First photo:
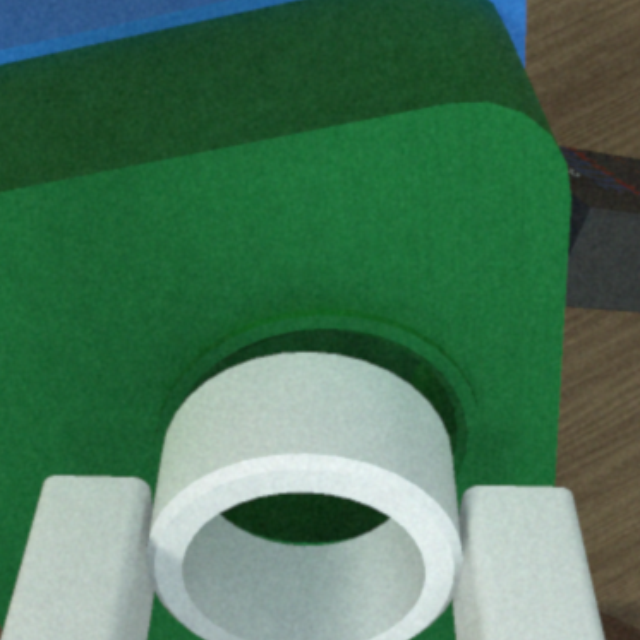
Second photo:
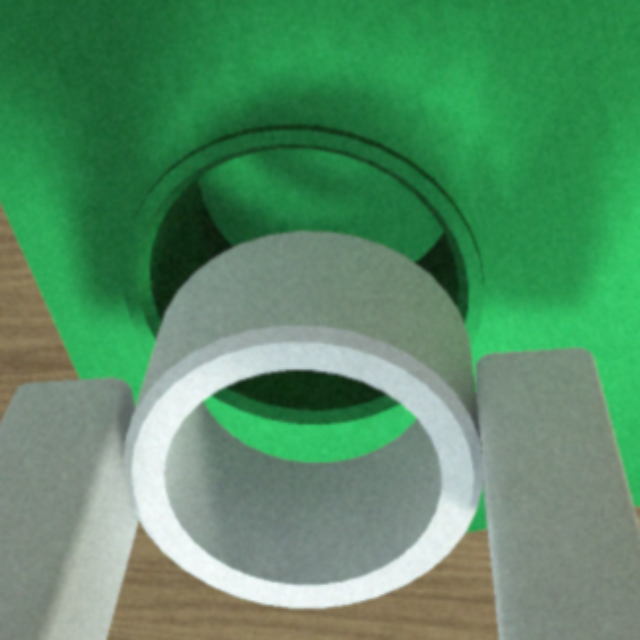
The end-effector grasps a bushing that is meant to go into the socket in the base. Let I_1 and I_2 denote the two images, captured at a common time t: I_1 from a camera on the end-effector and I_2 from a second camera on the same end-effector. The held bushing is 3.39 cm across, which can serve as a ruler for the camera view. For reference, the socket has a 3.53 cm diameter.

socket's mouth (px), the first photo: (318, 454)
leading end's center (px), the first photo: (306, 471)
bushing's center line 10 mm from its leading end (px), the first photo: (304, 533)
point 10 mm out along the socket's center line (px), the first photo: (321, 510)
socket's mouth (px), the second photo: (301, 292)
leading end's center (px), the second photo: (314, 367)
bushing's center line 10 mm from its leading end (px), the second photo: (308, 432)
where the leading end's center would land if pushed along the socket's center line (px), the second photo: (322, 323)
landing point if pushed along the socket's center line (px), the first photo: (303, 428)
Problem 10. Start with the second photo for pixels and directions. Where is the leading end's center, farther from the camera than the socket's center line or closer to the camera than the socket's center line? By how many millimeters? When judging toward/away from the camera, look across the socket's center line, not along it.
3.6 mm farther
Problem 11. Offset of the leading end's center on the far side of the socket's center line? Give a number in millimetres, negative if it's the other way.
3.6
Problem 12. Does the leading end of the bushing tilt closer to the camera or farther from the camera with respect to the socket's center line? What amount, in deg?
1° farther
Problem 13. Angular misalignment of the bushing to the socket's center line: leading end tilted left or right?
left
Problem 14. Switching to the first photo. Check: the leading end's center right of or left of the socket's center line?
left
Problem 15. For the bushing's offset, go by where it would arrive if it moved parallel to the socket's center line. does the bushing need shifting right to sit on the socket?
yes
